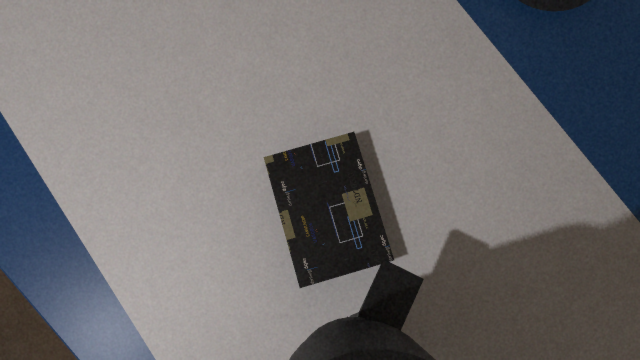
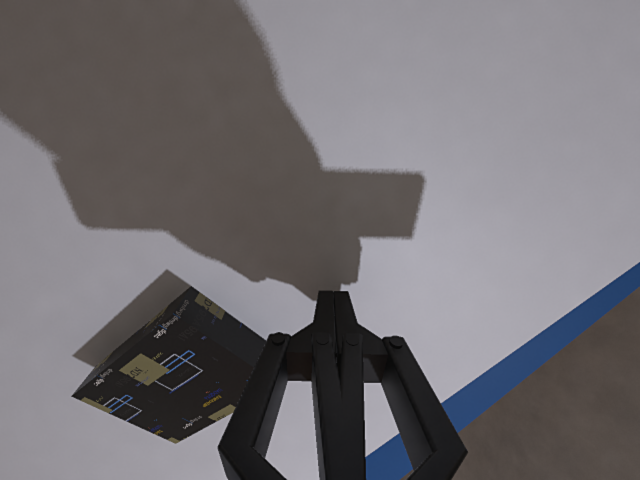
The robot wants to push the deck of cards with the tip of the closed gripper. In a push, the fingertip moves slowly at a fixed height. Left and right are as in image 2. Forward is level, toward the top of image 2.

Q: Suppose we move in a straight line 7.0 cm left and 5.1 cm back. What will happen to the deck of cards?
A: It slides, and turns clockwise by about 15° (seen from above).
